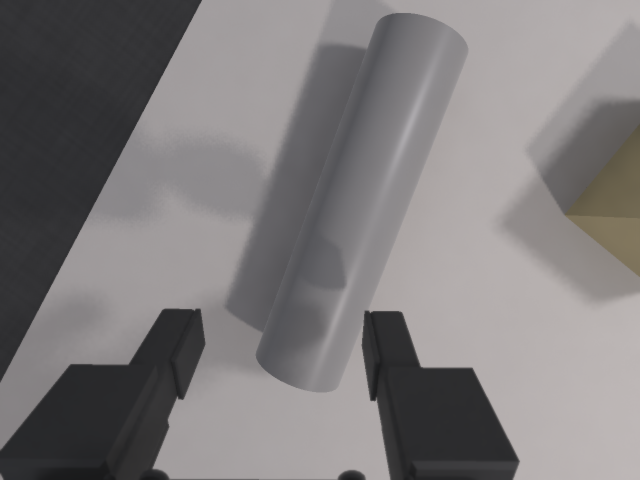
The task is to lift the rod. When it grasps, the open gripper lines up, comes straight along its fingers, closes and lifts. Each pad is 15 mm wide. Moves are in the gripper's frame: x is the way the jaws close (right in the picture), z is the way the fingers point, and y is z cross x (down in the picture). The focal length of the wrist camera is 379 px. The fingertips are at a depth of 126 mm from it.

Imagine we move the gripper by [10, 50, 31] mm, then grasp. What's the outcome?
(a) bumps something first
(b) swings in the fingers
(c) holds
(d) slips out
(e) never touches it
d
